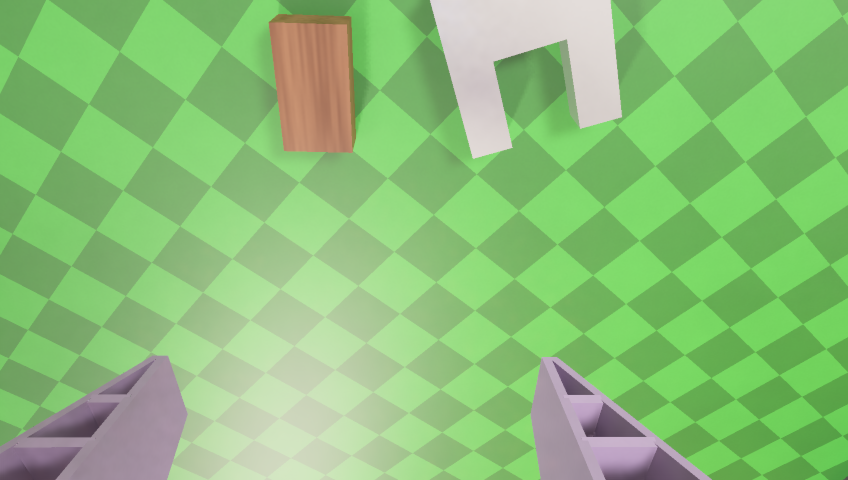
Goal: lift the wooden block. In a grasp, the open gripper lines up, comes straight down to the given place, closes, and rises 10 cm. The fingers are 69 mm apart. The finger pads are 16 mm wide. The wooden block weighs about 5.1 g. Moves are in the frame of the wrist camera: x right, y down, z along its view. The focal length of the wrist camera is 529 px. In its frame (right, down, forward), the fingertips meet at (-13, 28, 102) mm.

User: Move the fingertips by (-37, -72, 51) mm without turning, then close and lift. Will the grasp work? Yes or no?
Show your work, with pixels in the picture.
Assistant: Open fingertips: (133, 89) and (373, 93)
Their height above the table: 5 mm
Way in: clear.
The fingers overlap it by 6 mm from their tips.
Width at the pads: 19 mm
Once gripped, the pads press on it head-on.
Weight: about 5.1 g
Center of mass: (316, 85), 2 mm horizontally from the middle of where it's gripped
The pads can hold that.
Answer: Yes

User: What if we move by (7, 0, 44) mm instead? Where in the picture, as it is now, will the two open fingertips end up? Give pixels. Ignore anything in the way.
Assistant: (277, 342) and (526, 343)

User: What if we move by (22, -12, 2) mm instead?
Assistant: (293, 321) and (643, 322)

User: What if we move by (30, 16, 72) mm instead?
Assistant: (372, 374) and (581, 375)

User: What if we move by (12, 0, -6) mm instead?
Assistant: (231, 394) and (609, 395)

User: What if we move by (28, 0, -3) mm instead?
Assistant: (321, 389) and (686, 390)

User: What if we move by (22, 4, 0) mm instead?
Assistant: (292, 406) and (648, 406)
